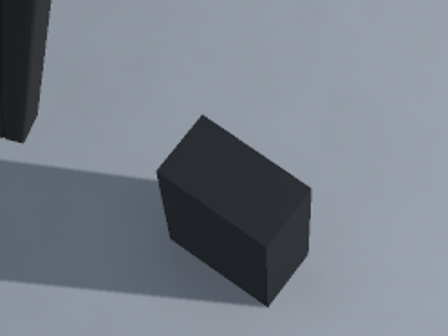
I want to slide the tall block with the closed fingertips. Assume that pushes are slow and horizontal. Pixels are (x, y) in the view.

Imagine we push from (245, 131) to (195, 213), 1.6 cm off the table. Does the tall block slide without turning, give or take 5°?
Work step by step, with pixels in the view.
In the view, it goes mostly down.
The center of mass is at (236, 215). Projected to the push's height, it's at (238, 235).
The push's line passes left of the center of mass.
Pushing down, left of the center of mass, turns it counterclockwise.
Answer: No.
